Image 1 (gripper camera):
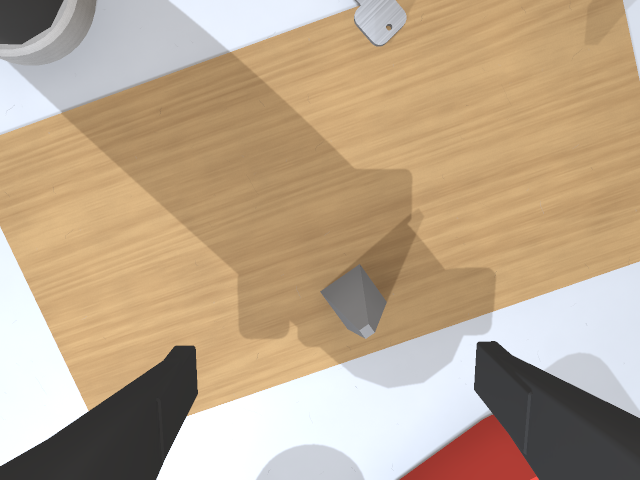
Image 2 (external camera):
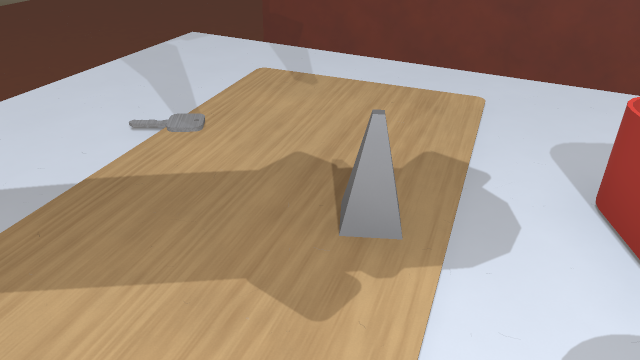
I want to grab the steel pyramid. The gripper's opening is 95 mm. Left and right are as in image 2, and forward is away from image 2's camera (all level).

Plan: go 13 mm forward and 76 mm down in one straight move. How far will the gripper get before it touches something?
All the way
